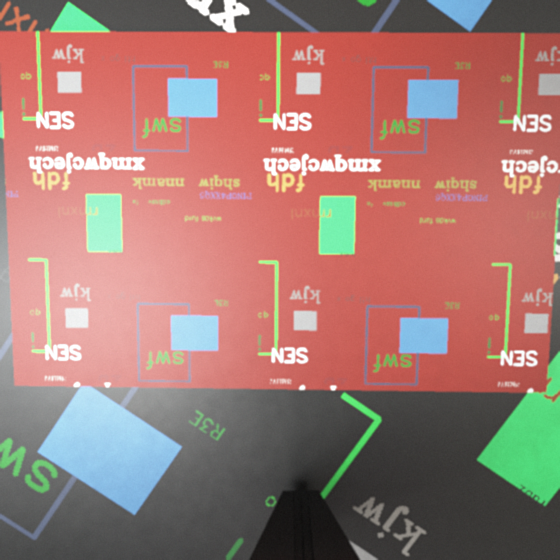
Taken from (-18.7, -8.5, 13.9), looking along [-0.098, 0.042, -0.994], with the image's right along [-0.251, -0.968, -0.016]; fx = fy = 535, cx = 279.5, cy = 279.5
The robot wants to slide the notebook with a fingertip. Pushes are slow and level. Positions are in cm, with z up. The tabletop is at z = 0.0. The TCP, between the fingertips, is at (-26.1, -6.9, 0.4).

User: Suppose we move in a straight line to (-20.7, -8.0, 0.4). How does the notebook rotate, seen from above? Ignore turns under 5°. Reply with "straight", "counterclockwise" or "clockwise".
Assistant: straight
